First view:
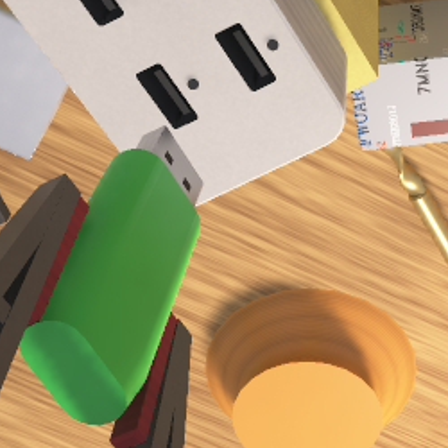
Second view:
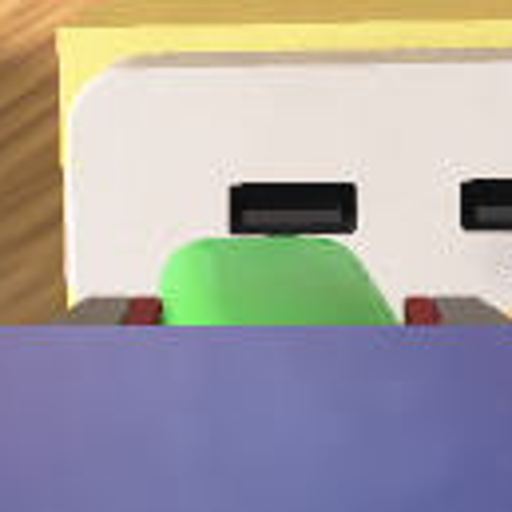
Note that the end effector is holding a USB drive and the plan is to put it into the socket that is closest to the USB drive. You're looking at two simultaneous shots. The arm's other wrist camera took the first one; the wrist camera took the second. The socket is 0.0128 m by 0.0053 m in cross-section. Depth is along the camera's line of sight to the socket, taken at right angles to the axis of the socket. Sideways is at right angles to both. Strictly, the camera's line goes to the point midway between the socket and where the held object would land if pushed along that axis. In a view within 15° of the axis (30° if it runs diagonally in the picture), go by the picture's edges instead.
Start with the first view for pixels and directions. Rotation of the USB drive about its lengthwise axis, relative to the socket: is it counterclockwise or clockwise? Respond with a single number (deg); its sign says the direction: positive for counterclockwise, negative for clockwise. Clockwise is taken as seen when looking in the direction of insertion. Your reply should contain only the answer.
-1
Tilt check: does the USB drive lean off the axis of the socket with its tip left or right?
right
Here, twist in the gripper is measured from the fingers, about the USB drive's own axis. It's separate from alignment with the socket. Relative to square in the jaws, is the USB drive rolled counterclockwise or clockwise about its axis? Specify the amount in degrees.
0 degrees
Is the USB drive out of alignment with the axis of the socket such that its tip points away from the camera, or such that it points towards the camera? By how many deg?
3 degrees away
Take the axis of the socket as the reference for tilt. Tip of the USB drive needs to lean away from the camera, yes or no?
No
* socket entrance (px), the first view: (167, 96)
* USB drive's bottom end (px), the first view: (173, 159)
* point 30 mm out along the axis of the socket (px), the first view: (130, 193)
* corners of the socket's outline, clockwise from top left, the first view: (134, 74), (159, 62), (199, 118), (174, 130)
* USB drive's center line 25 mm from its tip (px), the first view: (133, 245)
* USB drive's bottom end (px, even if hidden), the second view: (254, 267)
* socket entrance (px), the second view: (292, 209)
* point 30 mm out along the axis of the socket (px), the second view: (290, 256)
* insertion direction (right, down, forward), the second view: [0.00, -0.16, 0.99]
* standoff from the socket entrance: 18.0 mm
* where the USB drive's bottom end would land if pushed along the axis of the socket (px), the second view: (258, 237)
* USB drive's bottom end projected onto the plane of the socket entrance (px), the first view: (191, 105)
